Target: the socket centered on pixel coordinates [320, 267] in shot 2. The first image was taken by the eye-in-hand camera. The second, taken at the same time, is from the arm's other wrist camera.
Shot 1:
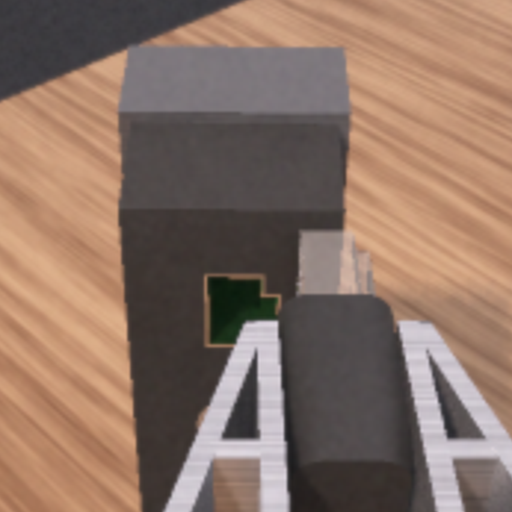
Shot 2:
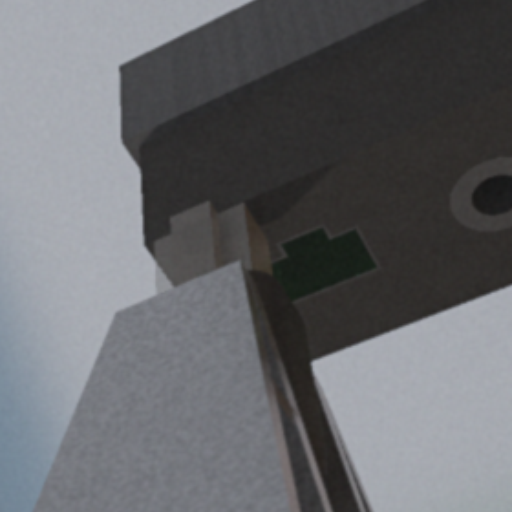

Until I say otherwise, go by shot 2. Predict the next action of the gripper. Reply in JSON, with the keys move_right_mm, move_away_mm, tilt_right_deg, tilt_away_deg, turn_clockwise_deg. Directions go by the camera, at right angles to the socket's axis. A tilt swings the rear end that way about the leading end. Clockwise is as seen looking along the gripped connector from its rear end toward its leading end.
{"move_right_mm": 12.3, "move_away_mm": 8.1, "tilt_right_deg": 0, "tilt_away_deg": 1, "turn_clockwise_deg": 0}
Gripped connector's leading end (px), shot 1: (324, 266)
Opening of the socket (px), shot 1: (234, 311)
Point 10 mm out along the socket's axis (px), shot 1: (233, 363)
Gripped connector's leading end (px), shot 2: (210, 240)
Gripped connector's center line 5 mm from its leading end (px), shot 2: (213, 267)
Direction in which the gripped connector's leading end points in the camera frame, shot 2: [0.00, -0.67, 0.74]
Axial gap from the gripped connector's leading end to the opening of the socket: 1 mm
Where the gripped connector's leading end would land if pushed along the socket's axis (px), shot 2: (210, 232)
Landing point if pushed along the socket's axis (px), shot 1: (324, 259)
